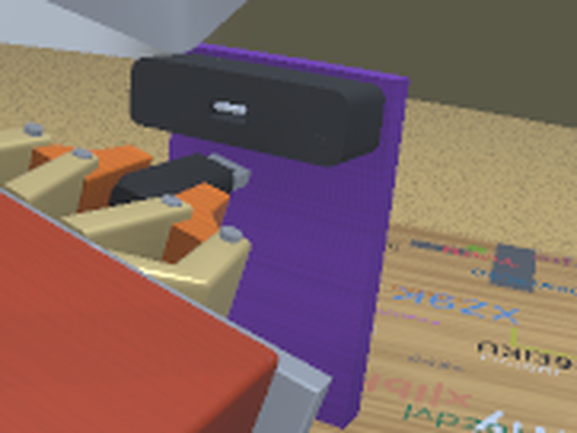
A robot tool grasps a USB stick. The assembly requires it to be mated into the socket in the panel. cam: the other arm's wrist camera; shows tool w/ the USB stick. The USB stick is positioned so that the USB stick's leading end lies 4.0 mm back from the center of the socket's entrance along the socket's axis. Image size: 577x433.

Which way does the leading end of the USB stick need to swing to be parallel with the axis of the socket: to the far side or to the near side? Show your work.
Leading end at (230, 169)
30 mm back along its center line: (175, 188)
If it were straight, that would be at (165, 189)
The difference has a component of 9.1 px to the near side
At about 3.2 px/mm, that's 9.1 / 3.2 = 2.8 mm
Its rear end leans asin(2.8 / 30) = 5° that way, so its leading end points to the far side
Answer: Near side
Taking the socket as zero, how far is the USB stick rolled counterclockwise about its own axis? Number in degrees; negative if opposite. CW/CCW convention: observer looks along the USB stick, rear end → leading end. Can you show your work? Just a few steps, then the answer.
Across its leading end, its midline runs from (228, 176) to (233, 162)
Matched to the socket, that would run from (229, 177) to (231, 161)
So it's rolled about 14° clockwise
Answer: -14
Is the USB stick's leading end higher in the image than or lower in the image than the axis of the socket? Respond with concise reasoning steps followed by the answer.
Leading end at (230, 169), socket at (226, 112)
Gap along the axis ≈ 4.0 mm
Pushed straight in, it lands at (238, 167)
Its miss has a component of 56.0 px toward the bottom of the picture
Scale that way ≈ 3.57 px/mm
Offset = 56.0 / 3.57 = 15.7 mm
Answer: Lower
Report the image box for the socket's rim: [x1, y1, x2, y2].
[207, 100, 246, 124]
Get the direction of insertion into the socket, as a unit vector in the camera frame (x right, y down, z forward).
[0.49, -0.22, 0.85]
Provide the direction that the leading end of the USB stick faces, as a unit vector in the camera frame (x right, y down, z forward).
[0.40, -0.22, 0.89]
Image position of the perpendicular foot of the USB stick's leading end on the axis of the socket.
(218, 114)
